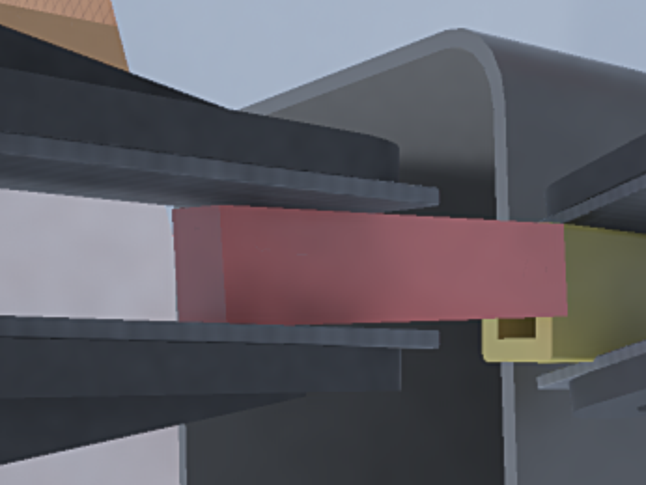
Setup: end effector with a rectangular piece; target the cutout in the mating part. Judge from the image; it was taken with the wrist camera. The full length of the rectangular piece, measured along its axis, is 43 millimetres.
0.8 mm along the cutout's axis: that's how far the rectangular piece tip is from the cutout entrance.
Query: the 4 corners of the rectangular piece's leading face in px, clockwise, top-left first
(521, 227), (563, 224), (567, 316), (525, 317)
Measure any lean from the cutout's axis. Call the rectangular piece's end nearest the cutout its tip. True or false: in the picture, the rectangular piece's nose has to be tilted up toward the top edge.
False
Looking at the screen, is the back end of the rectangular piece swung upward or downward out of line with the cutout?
downward
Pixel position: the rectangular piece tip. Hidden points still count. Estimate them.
(544, 271)
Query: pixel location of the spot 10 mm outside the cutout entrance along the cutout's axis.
(444, 288)
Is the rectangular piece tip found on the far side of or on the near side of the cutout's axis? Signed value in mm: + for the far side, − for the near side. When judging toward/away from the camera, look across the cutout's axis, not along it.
-5.2
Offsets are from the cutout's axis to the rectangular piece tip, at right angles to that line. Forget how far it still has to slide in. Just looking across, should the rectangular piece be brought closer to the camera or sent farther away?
farther away
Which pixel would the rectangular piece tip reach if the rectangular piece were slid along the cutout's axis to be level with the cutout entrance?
(549, 271)
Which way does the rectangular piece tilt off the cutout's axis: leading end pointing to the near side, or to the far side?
Far side
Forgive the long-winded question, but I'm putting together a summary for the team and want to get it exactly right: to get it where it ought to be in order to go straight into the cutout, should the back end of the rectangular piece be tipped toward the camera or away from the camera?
Away
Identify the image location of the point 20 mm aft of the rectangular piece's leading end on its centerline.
(407, 269)
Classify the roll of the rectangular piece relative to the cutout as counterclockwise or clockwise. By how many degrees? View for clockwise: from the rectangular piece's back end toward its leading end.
0°
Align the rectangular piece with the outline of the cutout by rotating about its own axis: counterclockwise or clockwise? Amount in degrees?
0°
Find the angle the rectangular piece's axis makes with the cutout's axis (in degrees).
8
